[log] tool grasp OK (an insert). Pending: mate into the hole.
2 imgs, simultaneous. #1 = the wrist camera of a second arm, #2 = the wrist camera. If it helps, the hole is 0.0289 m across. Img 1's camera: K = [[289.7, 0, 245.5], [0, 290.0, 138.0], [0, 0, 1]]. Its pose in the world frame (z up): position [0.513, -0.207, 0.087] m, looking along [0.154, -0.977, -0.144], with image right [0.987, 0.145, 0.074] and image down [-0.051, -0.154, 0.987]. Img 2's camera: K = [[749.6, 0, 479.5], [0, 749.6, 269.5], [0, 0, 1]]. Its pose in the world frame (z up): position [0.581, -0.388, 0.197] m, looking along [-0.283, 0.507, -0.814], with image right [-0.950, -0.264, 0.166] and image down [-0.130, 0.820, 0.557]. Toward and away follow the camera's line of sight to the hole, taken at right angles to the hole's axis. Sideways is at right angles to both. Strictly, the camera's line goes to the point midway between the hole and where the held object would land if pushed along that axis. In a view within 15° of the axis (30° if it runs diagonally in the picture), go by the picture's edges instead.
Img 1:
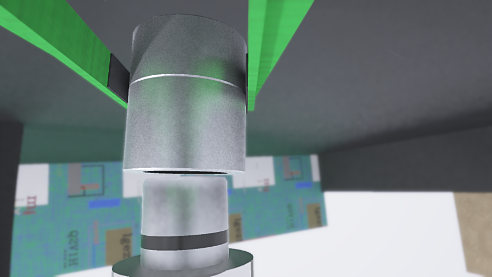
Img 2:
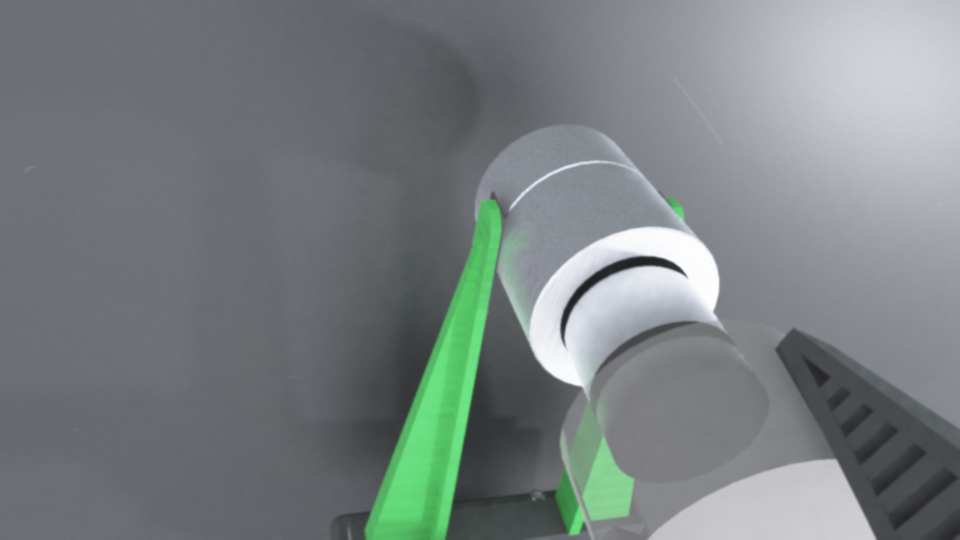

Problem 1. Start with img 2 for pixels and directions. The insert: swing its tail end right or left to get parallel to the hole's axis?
right
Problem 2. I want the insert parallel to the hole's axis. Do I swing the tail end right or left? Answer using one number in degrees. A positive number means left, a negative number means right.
-3
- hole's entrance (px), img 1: (186, 172)
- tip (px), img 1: (186, 178)
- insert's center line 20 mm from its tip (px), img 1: (186, 239)
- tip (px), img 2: (630, 320)
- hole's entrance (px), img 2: (626, 313)
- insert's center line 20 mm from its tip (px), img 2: (669, 391)
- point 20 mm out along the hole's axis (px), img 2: (669, 381)
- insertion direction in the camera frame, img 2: [-0.24, -0.57, 0.78]
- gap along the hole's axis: 0.21 cm
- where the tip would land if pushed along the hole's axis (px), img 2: (626, 313)
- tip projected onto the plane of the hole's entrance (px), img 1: (186, 172)
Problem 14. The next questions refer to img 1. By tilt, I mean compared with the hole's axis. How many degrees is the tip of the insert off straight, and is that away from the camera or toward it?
2°, away from the camera
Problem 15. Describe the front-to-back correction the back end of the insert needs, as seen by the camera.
Leaning away from the camera
